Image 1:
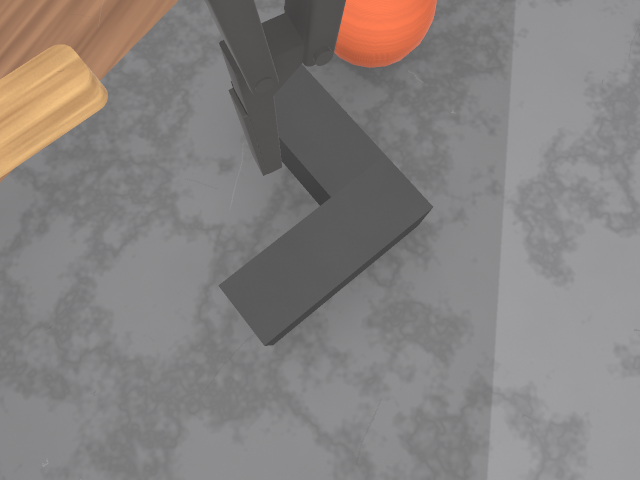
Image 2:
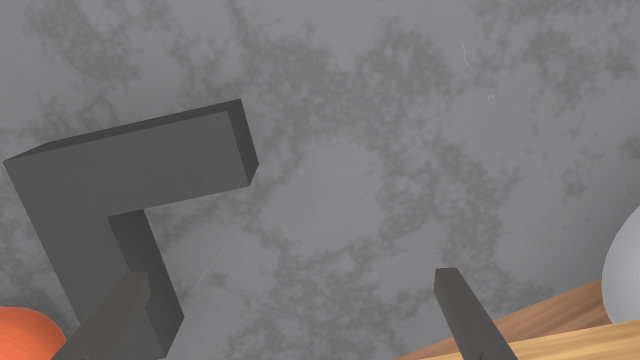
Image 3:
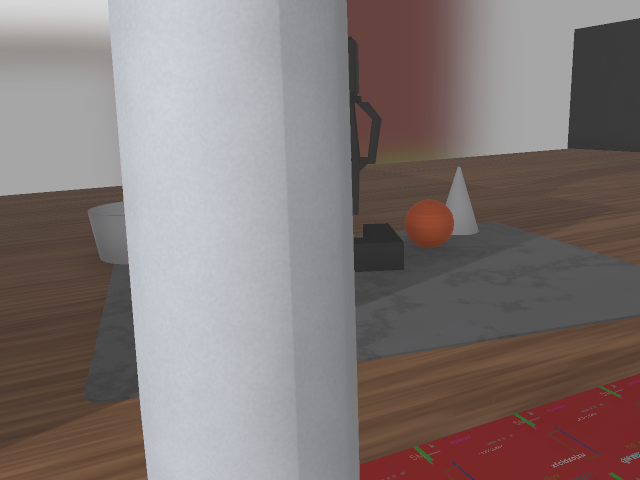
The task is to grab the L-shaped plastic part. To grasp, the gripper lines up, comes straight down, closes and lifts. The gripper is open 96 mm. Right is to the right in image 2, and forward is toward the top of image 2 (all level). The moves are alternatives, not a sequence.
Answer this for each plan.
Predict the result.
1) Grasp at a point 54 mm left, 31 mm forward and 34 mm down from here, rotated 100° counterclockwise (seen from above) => It's held firmly, and lifts cleanly.
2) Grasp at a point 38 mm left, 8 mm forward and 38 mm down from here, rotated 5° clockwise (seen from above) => A finger hits the L-shaped plastic part on the way in.
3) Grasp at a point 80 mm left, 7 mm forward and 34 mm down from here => It's held firmly, and lifts cleanly.
